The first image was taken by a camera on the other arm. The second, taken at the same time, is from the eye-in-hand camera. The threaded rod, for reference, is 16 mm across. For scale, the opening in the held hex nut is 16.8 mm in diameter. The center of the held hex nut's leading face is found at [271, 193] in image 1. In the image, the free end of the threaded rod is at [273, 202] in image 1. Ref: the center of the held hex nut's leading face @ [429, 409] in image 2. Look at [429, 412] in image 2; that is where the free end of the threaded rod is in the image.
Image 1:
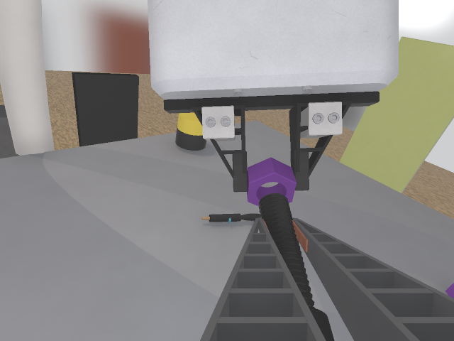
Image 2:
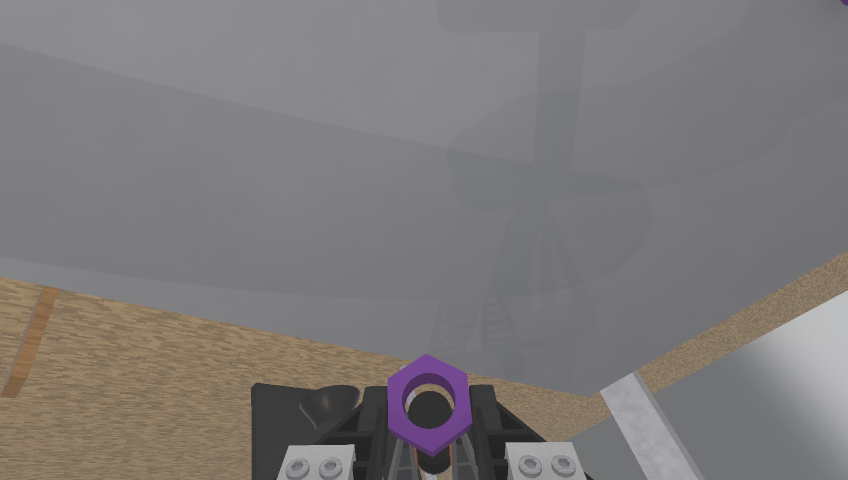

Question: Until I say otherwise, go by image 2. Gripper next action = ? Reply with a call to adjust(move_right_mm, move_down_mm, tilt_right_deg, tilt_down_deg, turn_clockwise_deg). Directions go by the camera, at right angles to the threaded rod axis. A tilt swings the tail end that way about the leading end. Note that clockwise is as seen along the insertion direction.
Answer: adjust(-0.1, -0.1, 0, 0, 0)
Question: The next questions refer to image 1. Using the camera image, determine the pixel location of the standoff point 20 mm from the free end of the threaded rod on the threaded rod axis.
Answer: [268, 177]
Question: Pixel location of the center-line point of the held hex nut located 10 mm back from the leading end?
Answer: [269, 181]
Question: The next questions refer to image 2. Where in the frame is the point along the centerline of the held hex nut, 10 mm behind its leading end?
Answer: [428, 402]
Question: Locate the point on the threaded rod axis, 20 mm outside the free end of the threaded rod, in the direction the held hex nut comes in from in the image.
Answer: [428, 400]
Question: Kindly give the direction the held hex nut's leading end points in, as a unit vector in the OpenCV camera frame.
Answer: [0.03, 0.53, 0.85]
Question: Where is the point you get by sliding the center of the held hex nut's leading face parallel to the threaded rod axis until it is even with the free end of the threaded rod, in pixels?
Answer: [430, 413]
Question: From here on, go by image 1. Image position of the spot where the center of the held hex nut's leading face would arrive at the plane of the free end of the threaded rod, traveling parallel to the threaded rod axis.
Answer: [273, 202]
